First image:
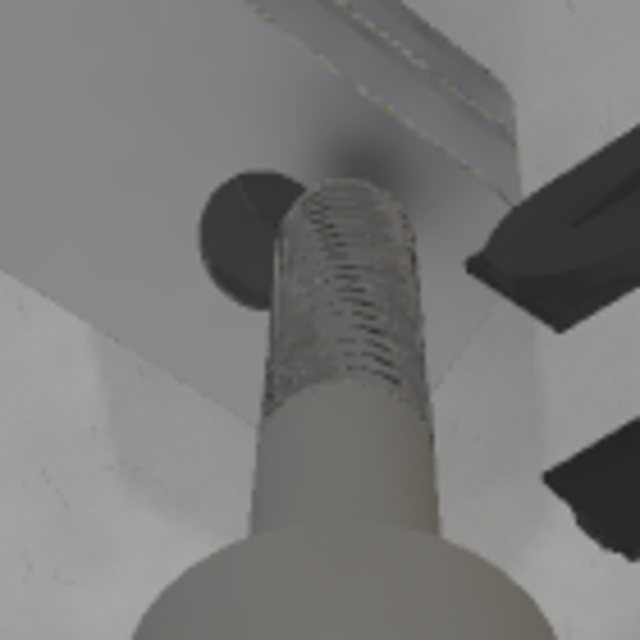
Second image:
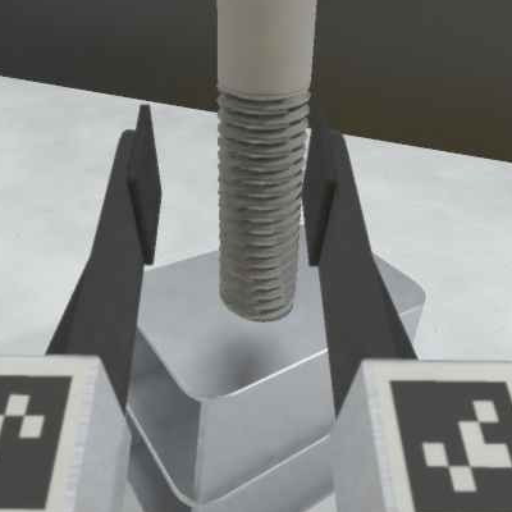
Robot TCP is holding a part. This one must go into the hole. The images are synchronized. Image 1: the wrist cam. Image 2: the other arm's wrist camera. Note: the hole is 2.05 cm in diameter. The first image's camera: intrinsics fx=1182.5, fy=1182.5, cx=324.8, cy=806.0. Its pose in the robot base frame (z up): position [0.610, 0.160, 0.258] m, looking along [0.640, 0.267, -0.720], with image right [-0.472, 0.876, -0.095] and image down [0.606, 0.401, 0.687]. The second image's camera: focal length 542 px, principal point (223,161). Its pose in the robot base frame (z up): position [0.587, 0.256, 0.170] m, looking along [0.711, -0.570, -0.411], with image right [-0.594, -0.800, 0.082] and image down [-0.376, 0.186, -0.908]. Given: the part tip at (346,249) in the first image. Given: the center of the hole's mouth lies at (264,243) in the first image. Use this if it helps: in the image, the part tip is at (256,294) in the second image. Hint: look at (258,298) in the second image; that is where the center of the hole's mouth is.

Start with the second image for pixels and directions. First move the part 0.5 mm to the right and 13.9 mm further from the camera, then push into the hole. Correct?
Not yet. Tilt the part's back end 4 degrees to the right and 3 degrees further from the camera, pivoting on its tip. Then make that move, and slide it straight in.
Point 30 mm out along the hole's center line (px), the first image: (235,320)
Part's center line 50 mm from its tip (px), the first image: (345,429)
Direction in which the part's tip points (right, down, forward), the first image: [0.01, -0.73, 0.68]
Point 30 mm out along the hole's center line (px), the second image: (270,208)
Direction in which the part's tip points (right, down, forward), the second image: [0.00, 0.89, 0.46]
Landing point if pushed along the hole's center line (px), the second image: (252,330)
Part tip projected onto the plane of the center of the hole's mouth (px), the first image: (353,221)
